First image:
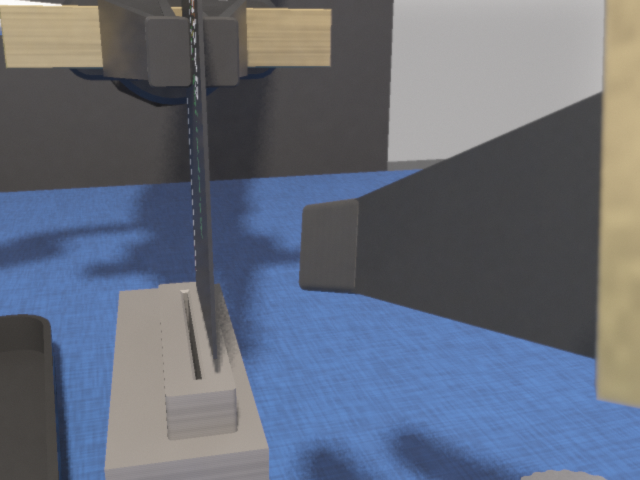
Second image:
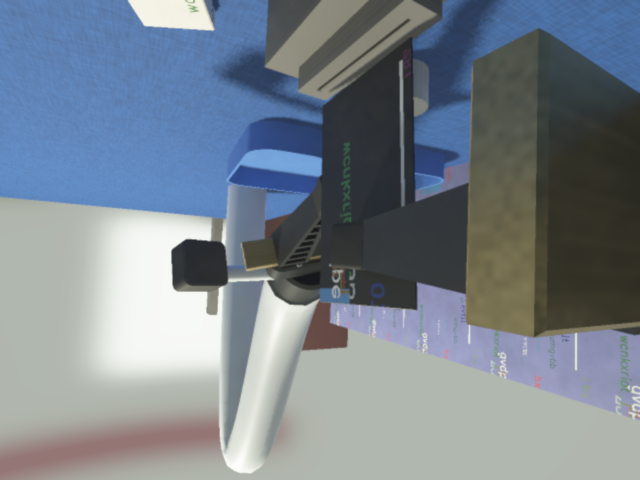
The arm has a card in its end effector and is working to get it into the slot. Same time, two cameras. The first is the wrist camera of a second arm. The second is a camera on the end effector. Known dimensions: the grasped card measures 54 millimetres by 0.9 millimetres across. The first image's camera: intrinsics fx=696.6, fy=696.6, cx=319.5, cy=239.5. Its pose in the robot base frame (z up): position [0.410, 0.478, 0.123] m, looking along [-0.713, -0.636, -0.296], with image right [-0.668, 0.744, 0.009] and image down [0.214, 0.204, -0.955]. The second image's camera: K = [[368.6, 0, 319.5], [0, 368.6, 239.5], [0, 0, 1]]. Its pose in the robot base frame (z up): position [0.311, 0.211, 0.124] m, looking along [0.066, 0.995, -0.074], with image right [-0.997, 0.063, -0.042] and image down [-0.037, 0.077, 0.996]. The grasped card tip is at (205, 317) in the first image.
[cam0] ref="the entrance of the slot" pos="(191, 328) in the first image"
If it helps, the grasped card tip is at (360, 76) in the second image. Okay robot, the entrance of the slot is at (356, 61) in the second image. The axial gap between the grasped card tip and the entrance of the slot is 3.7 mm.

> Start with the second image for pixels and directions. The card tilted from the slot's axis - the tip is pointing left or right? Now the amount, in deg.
Left, 2°
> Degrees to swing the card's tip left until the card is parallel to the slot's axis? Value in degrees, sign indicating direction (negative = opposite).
-2
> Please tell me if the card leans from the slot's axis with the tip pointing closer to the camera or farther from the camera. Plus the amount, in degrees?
Farther, 3°
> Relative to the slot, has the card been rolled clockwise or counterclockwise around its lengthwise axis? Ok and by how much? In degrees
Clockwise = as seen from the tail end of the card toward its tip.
0°
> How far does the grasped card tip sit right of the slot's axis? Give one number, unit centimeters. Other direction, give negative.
0.1
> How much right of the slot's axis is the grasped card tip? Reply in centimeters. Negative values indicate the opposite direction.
0.1
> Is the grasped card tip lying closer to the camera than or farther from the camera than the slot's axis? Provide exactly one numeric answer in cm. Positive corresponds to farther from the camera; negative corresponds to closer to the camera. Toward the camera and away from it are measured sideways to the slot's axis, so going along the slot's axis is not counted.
0.4
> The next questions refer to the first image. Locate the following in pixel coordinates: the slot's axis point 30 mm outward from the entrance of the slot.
(185, 216)
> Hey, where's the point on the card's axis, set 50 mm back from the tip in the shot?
(195, 118)
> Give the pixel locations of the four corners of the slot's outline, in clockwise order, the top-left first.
(182, 291), (187, 291), (201, 375), (195, 376)
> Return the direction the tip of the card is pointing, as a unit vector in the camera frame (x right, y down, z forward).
[0.00, 0.97, 0.24]
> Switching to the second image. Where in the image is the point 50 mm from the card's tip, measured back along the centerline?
(360, 205)
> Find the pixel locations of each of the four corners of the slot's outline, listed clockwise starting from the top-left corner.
(319, 89), (405, 21), (409, 23), (321, 89)
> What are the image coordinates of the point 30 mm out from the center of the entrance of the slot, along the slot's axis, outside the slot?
(354, 140)
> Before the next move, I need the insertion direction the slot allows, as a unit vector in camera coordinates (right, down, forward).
[0.04, -1.00, 0.07]
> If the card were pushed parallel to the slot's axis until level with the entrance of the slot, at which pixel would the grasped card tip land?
(360, 67)
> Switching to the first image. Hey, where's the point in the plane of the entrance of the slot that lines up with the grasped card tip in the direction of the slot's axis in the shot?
(205, 330)
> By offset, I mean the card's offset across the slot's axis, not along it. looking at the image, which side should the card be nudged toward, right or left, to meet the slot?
left
